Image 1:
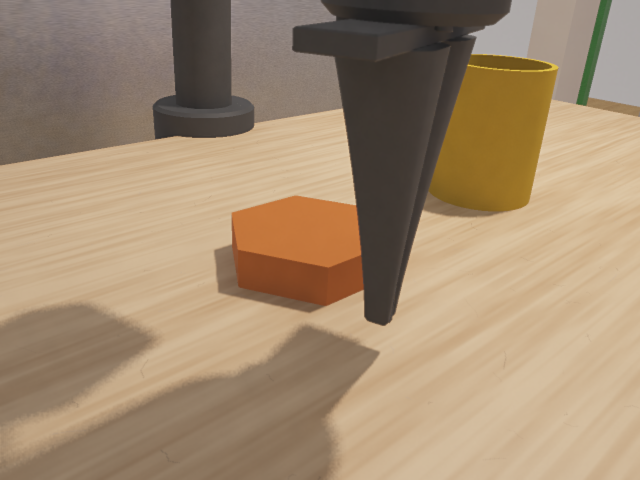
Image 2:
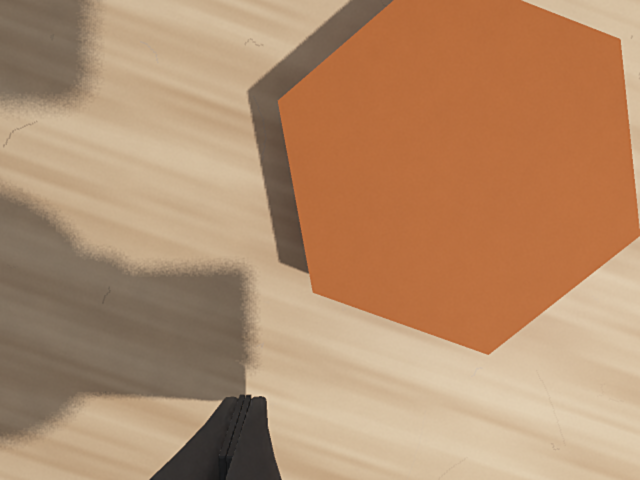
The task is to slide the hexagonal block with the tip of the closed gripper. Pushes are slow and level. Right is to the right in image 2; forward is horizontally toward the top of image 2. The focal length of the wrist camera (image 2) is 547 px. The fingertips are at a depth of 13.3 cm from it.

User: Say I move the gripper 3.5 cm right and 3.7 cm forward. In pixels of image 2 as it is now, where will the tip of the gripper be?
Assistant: (390, 263)

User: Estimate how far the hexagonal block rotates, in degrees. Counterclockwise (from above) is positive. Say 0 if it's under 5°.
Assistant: 0
